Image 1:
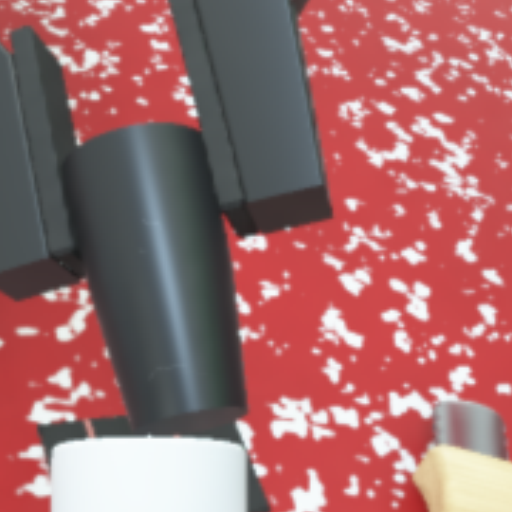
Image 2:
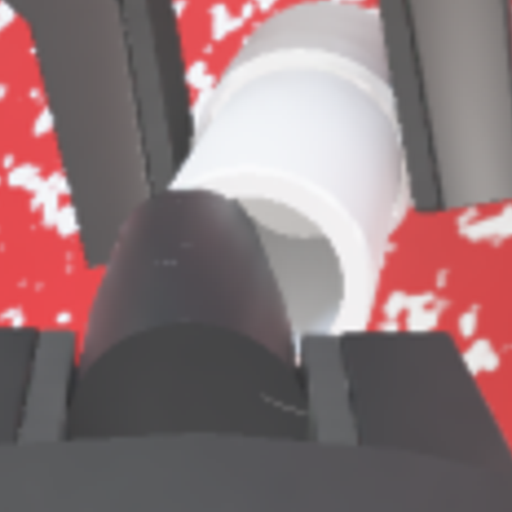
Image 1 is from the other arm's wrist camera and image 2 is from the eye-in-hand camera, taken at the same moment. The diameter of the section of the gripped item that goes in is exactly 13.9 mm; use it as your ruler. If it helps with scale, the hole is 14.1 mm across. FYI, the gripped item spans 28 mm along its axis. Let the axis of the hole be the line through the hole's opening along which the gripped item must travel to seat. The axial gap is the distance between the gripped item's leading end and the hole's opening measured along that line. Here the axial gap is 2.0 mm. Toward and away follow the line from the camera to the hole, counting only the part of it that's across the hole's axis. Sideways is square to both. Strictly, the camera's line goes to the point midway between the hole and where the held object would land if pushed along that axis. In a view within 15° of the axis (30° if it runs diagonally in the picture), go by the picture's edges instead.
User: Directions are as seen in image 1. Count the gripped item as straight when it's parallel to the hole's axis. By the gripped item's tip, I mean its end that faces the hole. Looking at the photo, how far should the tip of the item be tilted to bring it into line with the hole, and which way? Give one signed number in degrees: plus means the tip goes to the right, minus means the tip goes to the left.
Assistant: -11°
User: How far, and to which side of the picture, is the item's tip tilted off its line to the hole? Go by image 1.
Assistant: 11° to the right
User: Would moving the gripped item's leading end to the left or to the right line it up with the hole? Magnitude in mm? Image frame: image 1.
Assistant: 4 mm left
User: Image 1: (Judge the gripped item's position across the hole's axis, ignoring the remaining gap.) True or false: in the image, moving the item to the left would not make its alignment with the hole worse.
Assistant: True
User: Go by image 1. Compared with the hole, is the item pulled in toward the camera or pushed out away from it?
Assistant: Pulled in
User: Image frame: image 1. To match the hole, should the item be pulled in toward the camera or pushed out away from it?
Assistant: Pushed out
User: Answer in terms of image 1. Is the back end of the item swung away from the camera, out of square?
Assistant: Yes
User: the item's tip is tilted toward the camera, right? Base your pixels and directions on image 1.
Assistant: yes
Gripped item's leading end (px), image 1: x=191, y=423
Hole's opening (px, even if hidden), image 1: x=148, y=448
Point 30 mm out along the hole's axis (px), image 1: x=148, y=157
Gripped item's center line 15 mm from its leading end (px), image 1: x=160, y=273
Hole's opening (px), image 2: x=253, y=282
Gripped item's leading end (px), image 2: x=188, y=254
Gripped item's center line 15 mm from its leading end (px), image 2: x=188, y=341
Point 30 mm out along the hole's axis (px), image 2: x=173, y=473
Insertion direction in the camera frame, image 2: [0.19, -0.37, 0.91]
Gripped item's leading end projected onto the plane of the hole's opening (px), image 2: x=194, y=245
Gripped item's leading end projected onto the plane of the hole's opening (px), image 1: x=191, y=443
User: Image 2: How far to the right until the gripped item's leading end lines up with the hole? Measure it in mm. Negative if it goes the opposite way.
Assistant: 5
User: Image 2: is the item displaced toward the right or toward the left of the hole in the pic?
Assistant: toward the left
